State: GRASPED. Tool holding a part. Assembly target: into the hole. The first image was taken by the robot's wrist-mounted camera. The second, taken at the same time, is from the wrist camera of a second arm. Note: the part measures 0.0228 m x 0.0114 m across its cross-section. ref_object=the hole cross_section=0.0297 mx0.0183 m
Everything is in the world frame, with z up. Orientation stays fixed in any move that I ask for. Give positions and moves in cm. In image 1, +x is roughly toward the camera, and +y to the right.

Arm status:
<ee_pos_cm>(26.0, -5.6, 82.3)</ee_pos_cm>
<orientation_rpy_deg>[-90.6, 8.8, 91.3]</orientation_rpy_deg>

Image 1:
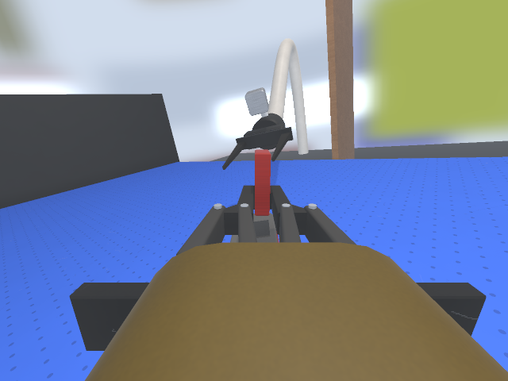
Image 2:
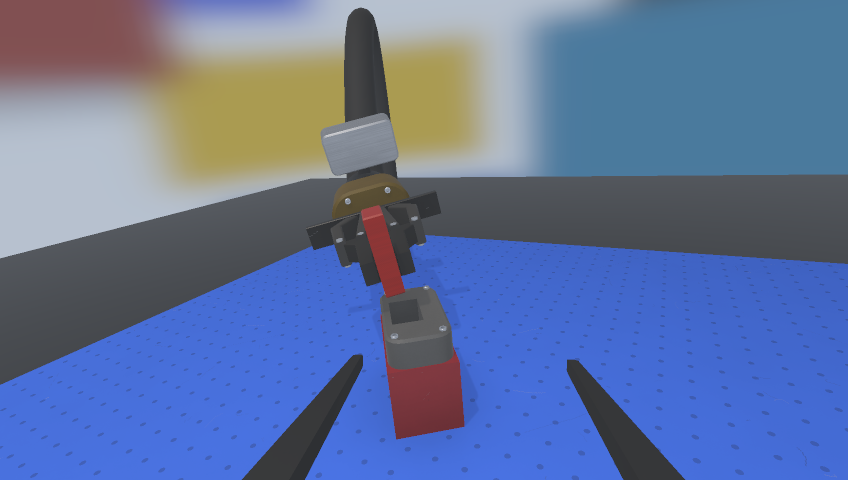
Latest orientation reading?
[-90.6, 8.8, 91.3]
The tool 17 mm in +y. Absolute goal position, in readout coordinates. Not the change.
(26.0, -3.9, 82.3)
